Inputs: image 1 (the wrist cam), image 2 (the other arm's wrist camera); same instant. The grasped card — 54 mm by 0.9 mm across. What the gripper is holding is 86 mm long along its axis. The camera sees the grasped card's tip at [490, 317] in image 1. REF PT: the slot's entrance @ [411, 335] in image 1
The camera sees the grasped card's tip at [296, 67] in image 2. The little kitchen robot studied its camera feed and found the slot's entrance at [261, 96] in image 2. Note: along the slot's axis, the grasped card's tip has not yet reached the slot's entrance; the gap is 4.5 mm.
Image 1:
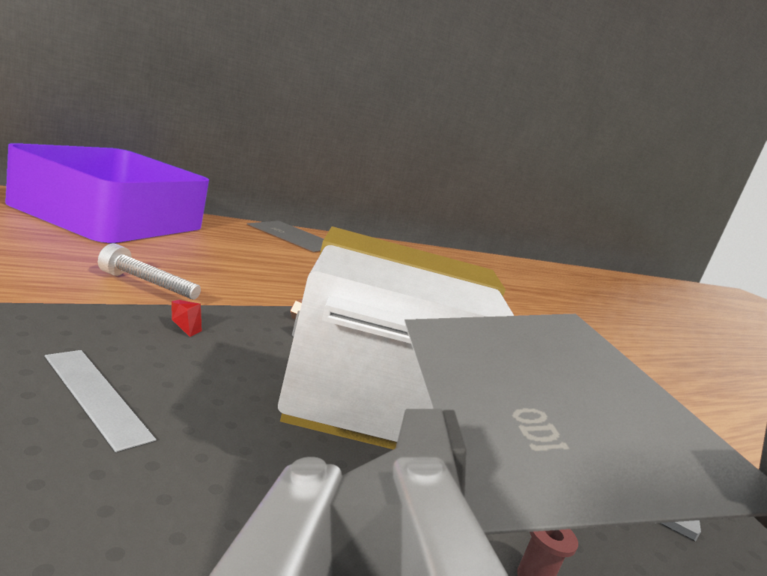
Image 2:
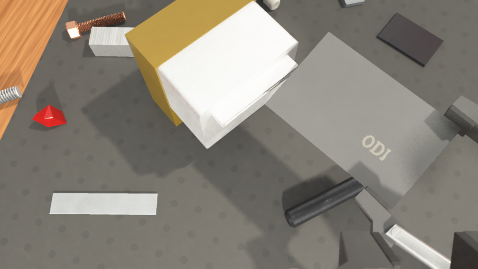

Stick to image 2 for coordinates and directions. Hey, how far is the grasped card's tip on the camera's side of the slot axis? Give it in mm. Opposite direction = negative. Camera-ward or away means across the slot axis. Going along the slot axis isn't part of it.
4.4

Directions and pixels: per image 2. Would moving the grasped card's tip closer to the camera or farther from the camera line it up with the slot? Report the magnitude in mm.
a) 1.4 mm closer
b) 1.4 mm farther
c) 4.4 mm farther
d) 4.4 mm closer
c

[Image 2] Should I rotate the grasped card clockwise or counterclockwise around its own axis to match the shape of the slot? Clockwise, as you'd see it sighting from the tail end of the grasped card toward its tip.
Clockwise

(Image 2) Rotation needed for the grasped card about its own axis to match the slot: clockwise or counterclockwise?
Clockwise

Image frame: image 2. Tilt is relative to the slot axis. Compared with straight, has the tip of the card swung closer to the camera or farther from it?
closer

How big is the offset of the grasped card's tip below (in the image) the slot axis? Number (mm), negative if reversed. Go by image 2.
-25.2

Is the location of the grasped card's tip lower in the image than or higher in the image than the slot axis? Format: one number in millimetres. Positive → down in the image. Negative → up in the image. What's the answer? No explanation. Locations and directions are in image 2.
-25.2

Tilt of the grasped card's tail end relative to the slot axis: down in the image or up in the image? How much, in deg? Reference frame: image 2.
Up, 6 deg

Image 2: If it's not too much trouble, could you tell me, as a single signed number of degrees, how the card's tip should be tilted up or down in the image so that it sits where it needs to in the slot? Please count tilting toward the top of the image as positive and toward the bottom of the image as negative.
+6°

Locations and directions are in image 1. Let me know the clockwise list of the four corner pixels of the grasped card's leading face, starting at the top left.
[408, 318], [571, 313], [570, 316], [408, 321]

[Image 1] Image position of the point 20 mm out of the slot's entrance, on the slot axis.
[413, 362]

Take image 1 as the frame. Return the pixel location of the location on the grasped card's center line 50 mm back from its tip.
[553, 402]

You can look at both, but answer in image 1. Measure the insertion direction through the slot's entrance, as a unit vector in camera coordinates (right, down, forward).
[0.02, -0.30, 0.95]

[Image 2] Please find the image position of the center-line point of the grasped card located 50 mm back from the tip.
[369, 124]

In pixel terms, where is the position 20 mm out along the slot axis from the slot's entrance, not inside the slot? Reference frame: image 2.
[284, 120]

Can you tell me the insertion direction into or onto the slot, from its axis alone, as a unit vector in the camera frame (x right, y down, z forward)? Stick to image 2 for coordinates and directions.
[-0.65, -0.71, 0.27]

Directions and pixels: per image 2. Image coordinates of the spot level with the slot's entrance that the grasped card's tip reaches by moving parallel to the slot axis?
[291, 62]

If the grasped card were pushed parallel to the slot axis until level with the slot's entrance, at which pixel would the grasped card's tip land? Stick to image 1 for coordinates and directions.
[488, 312]
